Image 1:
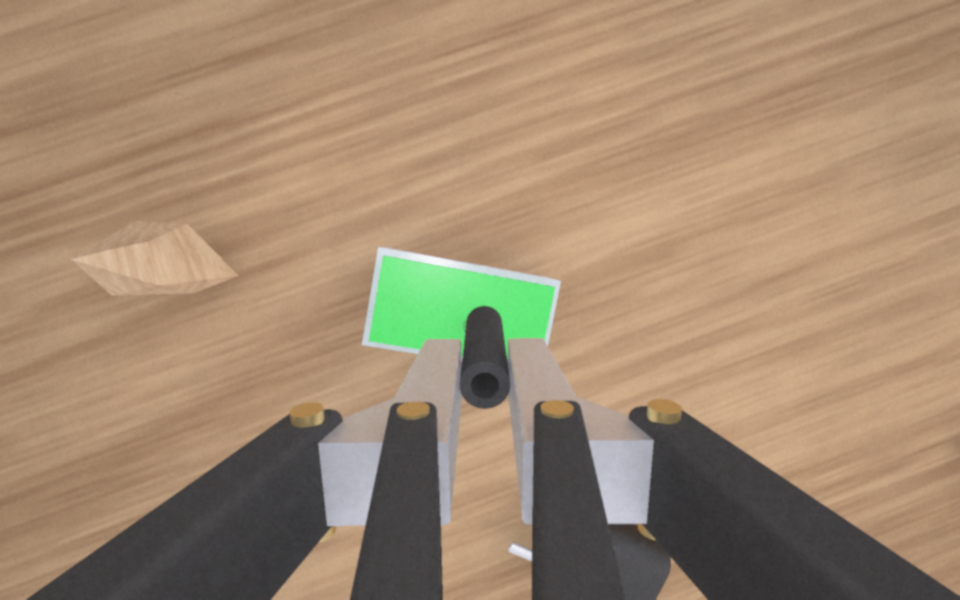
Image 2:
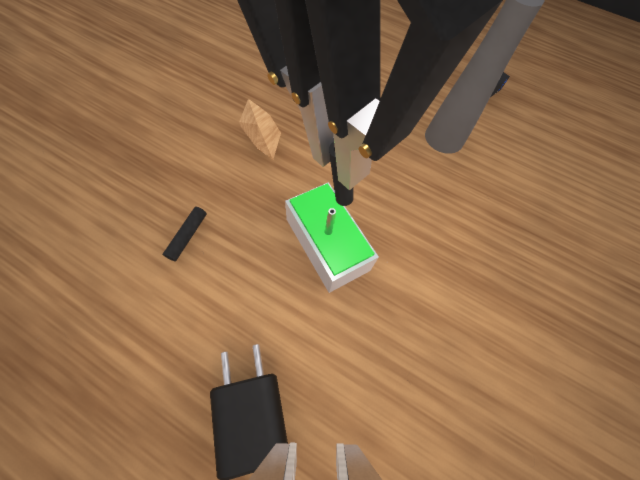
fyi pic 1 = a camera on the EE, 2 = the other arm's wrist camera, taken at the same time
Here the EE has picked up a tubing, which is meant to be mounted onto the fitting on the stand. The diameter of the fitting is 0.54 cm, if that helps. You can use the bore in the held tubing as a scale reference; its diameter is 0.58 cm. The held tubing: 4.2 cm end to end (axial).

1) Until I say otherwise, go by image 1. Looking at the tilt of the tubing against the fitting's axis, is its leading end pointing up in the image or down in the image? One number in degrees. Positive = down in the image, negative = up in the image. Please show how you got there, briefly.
Leading end at [484, 322]
30 mm back along its center line: [484, 362]
If it were straight, that would be at [497, 342]
The difference has a component of 20.1 px down in the image
At about 4.4 px/mm, that's 20.1 / 4.4 = 4.6 mm
Its back end leans asin(4.6 / 30) = 9° that way, so its leading end points up in the image
So: -9
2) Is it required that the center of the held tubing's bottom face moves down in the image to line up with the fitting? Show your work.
Leading end at [484, 322], fitting at [475, 339]
Gap along the axis ≈ 9.7 mm
Pushed straight on, it lands at [481, 317]
Its miss has a component of 21.5 px up in the image
Scale that way ≈ 3.27 px/mm
Offset = 21.5 / 3.27 = 6.6 mm
So: yes
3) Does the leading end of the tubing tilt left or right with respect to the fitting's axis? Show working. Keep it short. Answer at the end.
Leading end at [484, 322]
30 mm back along its center line: [484, 362]
If it were straight, that would be at [497, 342]
The difference has a component of 12.3 px left
At about 4.45 px/mm, that's 12.3 / 4.45 = 2.8 mm
Its back end leans asin(2.8 / 30) = 5° that way, so its leading end points right
So: right
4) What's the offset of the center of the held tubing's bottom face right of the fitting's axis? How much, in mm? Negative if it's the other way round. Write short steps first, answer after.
Leading end at [484, 322], fitting at [475, 339]
Gap along the axis ≈ 9.7 mm
Pushed straight on, it lands at [481, 317]
Its miss has a component of 5.4 px right
Scale that way ≈ 3.29 px/mm
Offset = 5.4 / 3.29 = 1.6 mm
So: 1.6
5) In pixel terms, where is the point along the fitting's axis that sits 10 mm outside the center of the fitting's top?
[478, 345]
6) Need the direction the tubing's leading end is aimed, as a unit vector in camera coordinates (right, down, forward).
[0.00, -0.25, 0.97]
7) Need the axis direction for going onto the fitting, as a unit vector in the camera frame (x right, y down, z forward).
[-0.09, -0.10, 0.99]
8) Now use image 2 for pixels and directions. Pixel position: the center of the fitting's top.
[332, 211]
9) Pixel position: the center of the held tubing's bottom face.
[344, 198]
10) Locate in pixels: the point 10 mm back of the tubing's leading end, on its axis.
[343, 188]
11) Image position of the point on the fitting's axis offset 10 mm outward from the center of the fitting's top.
[333, 202]
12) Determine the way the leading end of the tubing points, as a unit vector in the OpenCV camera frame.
[0.12, 0.40, 0.91]
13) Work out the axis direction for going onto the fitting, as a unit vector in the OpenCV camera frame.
[-0.06, 0.42, 0.90]
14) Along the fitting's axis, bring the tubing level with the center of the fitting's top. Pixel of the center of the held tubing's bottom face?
[342, 207]
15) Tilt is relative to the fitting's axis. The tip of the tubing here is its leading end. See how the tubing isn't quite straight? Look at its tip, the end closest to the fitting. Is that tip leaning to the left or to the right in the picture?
Right
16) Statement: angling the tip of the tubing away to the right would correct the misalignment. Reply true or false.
false
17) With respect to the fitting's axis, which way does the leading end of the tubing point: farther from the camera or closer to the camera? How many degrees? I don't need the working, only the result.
4 degrees farther
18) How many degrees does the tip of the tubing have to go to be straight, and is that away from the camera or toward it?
4°, toward the camera
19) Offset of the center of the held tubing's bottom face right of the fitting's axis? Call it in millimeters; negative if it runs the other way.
5.4
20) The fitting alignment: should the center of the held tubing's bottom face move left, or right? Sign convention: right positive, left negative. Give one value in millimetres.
-5.4
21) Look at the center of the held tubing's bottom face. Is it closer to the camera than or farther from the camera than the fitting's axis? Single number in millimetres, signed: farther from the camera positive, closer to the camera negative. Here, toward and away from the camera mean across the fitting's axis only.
4.1
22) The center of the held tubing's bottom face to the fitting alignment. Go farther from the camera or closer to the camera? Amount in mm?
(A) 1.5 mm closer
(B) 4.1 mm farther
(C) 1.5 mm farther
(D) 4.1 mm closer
D
